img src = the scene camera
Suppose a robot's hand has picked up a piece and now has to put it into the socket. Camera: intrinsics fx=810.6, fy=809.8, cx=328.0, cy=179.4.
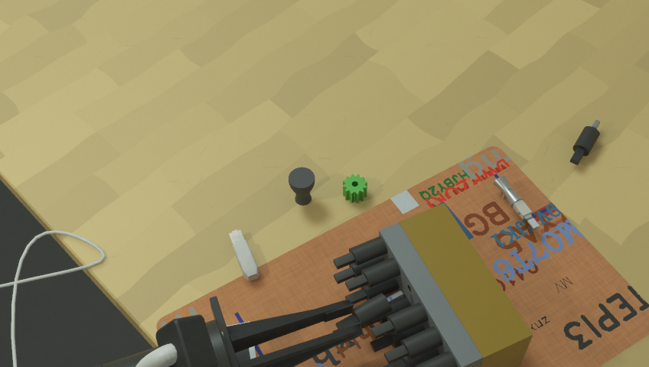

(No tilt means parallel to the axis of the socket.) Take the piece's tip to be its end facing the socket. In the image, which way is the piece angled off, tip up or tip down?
Tip up
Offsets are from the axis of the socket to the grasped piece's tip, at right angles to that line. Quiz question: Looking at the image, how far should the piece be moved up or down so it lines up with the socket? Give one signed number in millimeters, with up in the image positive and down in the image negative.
+1.4 mm
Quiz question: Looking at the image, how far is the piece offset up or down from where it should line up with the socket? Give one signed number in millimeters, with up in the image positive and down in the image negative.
-1.4 mm
